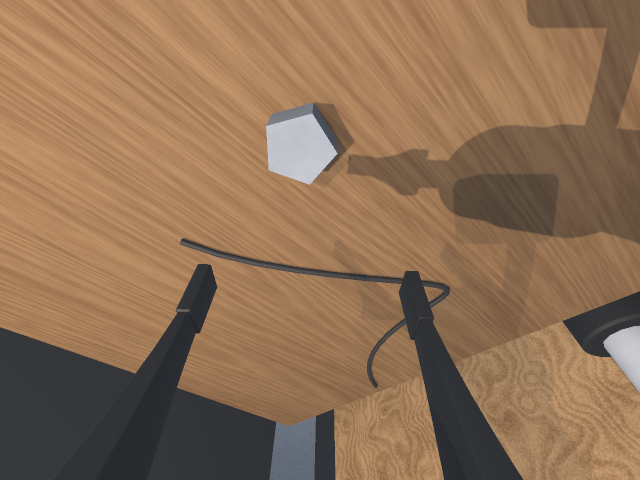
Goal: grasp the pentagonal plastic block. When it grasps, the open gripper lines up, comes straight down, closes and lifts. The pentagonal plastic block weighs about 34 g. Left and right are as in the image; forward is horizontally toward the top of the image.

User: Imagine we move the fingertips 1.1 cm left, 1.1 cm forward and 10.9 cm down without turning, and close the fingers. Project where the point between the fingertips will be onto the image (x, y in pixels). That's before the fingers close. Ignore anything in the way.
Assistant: (299, 148)

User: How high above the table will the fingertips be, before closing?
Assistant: 1.8 cm

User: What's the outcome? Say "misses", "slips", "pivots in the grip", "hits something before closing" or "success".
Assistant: success

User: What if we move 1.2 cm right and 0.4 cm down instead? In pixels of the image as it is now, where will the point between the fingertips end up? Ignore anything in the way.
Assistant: (337, 272)

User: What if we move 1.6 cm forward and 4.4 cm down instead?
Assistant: (311, 189)

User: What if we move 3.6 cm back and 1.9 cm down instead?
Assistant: (311, 298)

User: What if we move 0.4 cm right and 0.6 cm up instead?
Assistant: (316, 290)

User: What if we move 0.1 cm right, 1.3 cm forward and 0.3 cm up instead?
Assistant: (309, 259)

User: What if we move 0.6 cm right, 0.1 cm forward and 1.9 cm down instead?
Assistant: (323, 247)

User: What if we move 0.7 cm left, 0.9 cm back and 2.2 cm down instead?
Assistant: (296, 257)
